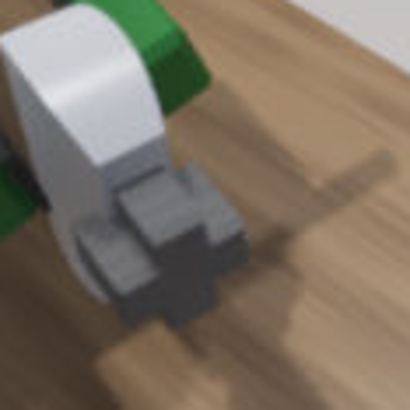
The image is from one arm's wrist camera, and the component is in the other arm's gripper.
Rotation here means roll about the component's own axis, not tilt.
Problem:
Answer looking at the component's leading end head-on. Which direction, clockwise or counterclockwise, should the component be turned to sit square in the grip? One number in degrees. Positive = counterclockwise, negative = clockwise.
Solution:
17
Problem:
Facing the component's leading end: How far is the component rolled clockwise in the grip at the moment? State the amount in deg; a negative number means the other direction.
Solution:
17
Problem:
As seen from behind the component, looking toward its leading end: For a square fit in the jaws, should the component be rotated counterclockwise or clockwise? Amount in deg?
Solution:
Clockwise, 17°
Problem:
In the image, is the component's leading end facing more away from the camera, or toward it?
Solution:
Toward
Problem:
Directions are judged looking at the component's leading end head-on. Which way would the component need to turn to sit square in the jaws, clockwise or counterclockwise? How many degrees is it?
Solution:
Counterclockwise, 17°
